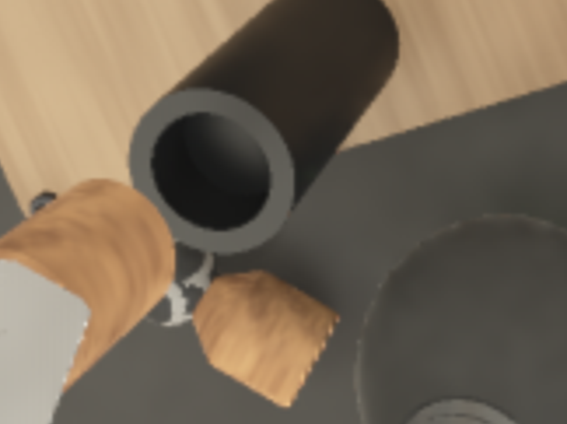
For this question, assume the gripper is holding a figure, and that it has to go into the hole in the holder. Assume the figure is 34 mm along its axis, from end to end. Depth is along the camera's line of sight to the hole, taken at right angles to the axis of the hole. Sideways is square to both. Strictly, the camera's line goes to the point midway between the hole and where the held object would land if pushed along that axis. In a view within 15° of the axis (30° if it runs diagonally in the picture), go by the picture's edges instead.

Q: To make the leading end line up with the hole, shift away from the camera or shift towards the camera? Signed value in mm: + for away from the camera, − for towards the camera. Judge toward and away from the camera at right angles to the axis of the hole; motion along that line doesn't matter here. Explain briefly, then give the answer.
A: Leading end at x=115, y=244, hole at x=210, y=172
Gap along the axis ≈ 20.3 mm
Pushed straight in, it lands at x=205, y=150
Its miss has a component of 12.1 px towards the camera
Scale that way ≈ 6.84 px/mm
Offset = 12.1 / 6.84 = 1.8 mm
Answer: 1.8
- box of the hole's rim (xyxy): [151, 112, 271, 230]
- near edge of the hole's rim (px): x=248, y=131
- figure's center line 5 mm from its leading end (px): x=84, y=269
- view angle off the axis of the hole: 39 degrees
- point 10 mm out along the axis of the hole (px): x=170, y=216
